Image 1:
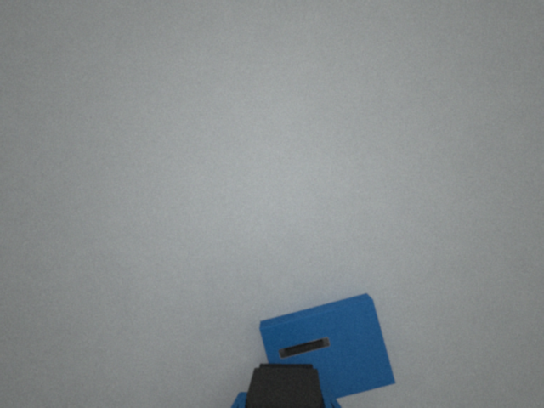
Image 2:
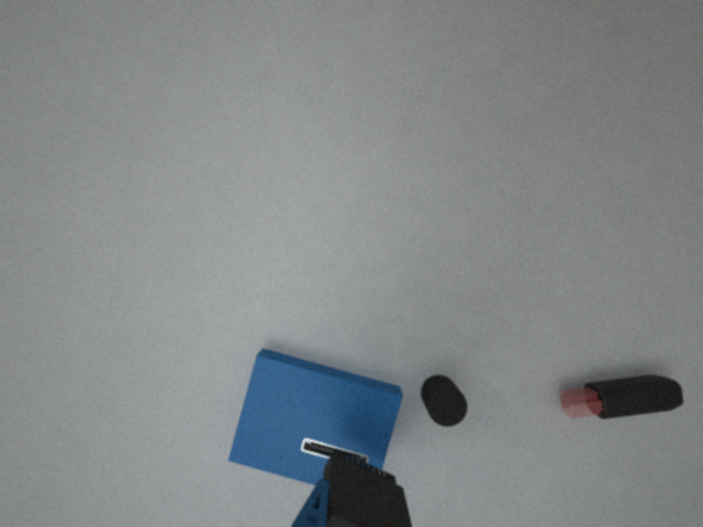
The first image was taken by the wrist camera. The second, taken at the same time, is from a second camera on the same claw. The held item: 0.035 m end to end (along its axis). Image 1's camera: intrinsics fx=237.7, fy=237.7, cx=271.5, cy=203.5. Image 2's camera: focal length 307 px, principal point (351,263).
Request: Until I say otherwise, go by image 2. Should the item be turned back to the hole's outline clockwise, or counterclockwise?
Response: counterclockwise
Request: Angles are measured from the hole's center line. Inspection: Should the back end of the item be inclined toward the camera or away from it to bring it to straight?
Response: The back end should be inclined 6° toward the camera.
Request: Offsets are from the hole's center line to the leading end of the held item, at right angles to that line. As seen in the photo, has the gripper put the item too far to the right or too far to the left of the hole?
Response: It has put it too far to the right.
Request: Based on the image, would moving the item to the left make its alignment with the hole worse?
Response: No
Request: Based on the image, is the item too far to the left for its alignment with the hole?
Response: No
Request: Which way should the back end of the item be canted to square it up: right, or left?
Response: It should be canted left.
